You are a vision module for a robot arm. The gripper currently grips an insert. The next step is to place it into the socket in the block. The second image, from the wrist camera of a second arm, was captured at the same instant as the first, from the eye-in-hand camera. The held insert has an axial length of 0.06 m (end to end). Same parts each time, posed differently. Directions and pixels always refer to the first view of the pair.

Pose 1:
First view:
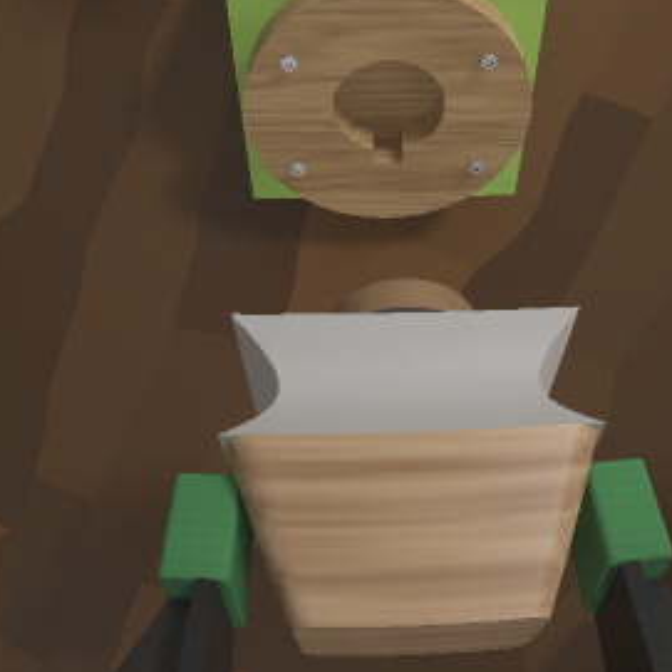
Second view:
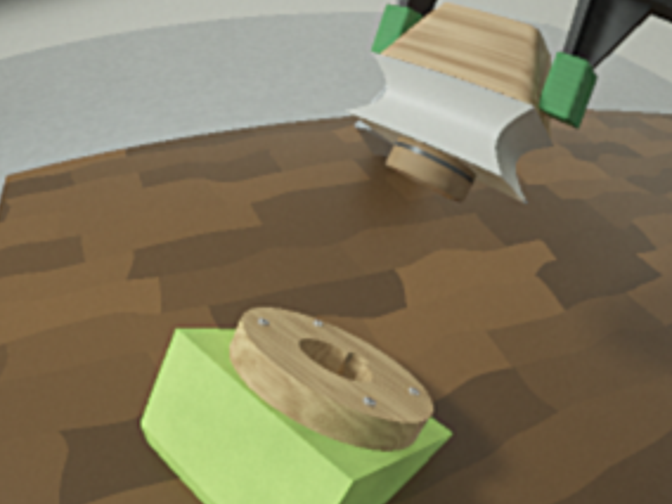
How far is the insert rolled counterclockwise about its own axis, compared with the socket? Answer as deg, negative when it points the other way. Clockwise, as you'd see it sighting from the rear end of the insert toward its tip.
0
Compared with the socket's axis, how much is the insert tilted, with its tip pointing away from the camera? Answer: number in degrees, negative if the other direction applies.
0
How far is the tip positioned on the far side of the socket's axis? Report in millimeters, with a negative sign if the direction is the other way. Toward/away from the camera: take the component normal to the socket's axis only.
0.0
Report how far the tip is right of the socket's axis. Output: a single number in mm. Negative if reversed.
0.0
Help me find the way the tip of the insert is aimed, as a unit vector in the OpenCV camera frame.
[-0.03, -0.69, 0.72]

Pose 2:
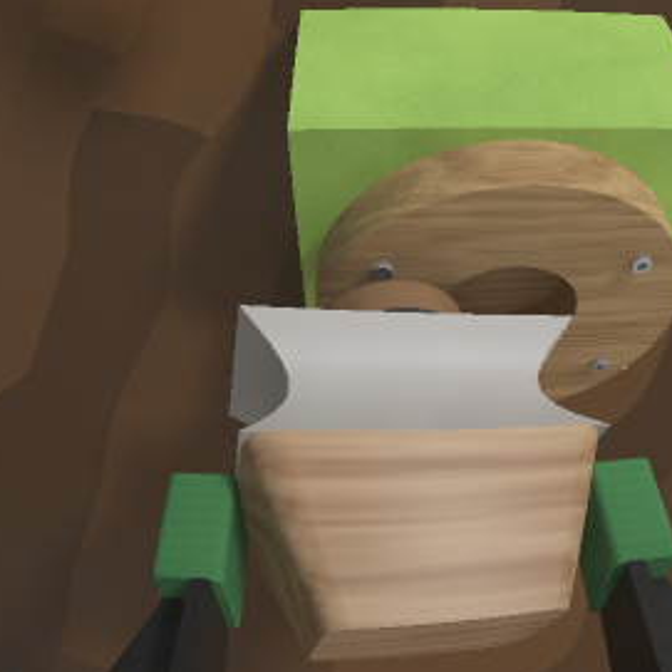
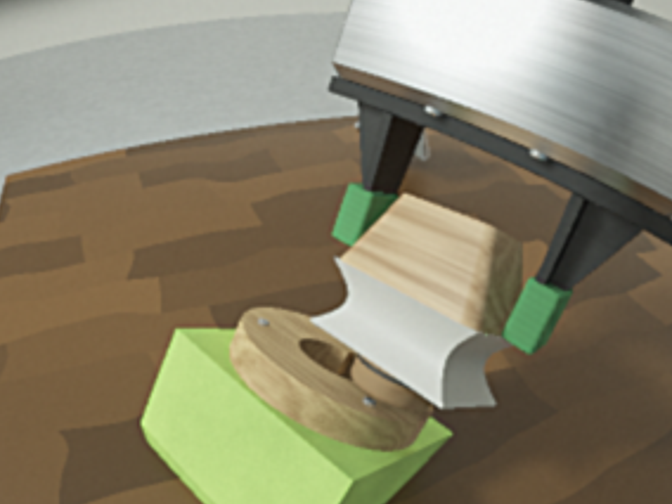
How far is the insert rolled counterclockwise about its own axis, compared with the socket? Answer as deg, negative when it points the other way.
-11
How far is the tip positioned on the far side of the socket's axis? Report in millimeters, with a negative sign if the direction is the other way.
-4.8
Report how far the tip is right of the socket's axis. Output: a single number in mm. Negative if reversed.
-23.2
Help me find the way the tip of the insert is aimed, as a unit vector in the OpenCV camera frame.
[-0.12, -0.68, 0.72]
